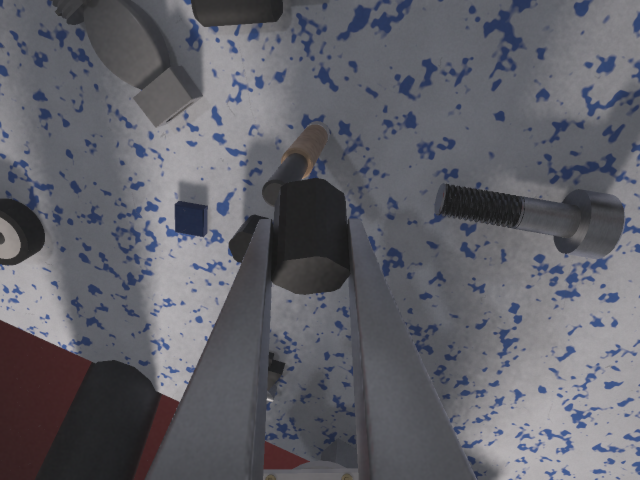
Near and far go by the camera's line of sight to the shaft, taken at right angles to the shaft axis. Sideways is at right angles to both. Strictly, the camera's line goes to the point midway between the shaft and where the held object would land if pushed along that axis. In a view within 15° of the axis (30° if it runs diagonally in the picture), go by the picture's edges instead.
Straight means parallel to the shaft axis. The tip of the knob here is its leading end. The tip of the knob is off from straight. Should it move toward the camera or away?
away

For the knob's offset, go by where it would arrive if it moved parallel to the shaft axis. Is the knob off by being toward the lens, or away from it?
Toward the lens, 6.0 mm.

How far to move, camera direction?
6.0 mm away from the camera.

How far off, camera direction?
6.0 mm too close to the camera.

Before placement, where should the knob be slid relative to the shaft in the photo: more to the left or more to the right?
It should be slid more to the left.

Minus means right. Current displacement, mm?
-9.2 mm

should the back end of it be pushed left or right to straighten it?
left

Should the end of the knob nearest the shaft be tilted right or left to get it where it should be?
right

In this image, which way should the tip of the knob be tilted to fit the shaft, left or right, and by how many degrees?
Right, 21.0 degrees
